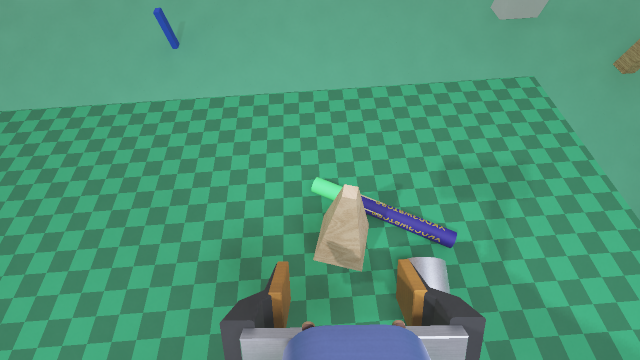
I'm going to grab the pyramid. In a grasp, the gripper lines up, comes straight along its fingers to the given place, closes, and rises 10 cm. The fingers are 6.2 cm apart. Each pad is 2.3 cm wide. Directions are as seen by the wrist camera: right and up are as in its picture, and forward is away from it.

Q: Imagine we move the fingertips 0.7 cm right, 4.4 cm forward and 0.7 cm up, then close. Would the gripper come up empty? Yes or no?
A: Yes

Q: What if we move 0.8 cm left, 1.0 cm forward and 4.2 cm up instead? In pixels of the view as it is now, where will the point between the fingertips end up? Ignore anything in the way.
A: (329, 205)

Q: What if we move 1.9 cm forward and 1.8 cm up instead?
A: (340, 242)
